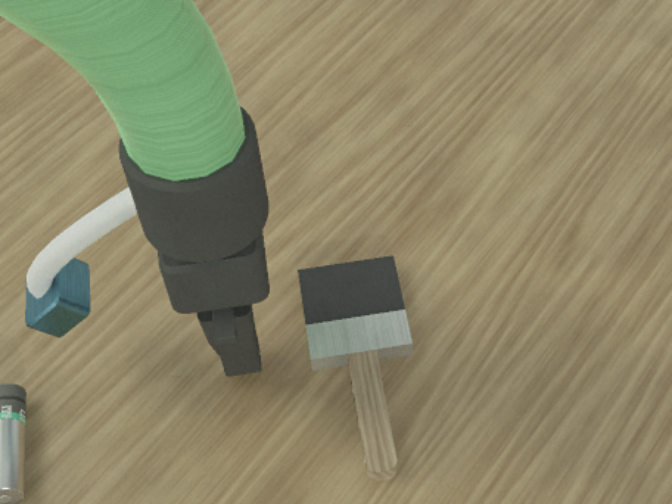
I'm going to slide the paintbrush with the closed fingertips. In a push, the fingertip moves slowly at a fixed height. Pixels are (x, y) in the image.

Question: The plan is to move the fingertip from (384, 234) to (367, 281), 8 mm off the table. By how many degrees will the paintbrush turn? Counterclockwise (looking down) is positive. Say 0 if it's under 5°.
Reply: 0
